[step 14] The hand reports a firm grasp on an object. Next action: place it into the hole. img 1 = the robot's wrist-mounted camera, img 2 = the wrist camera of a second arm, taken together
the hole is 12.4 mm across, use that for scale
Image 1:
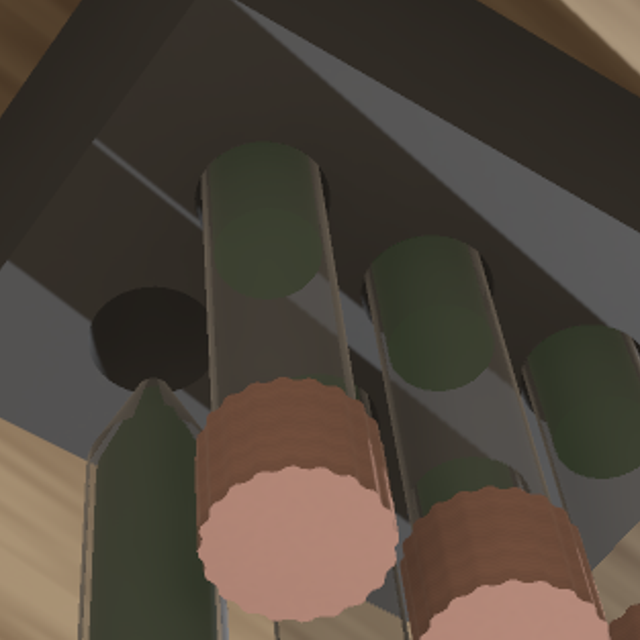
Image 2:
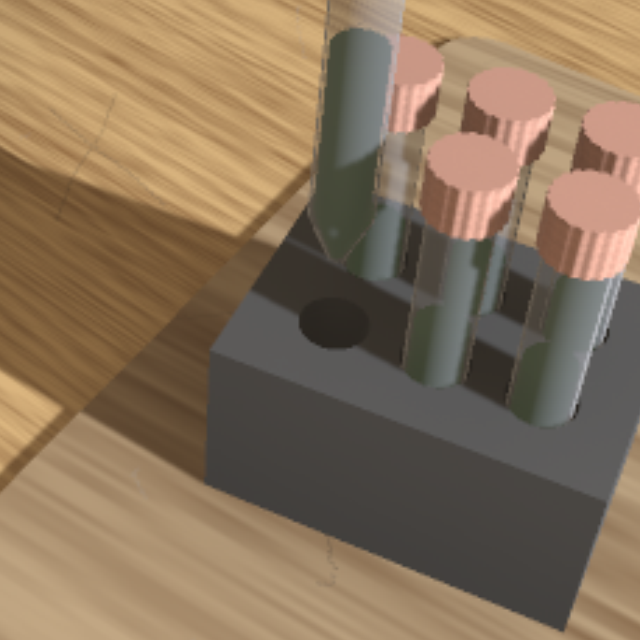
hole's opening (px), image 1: (153, 341)
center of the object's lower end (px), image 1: (153, 390)
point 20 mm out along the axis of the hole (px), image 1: (153, 486)
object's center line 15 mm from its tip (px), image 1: (153, 510)
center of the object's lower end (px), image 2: (336, 257)
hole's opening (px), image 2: (334, 323)
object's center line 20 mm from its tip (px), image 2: (346, 167)
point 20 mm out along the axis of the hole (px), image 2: (344, 238)
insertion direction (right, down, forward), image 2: [-0.03, 0.73, 0.68]
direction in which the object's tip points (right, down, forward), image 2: [-0.03, 0.73, 0.68]
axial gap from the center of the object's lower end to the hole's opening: 12.1 mm
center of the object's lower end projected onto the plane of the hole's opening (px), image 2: (330, 307)
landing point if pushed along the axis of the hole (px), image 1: (153, 308)

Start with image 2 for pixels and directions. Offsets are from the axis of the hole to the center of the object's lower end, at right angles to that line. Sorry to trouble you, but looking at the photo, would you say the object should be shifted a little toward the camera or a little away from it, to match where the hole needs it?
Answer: toward

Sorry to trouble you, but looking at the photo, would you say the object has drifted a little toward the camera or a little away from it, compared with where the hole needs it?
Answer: away
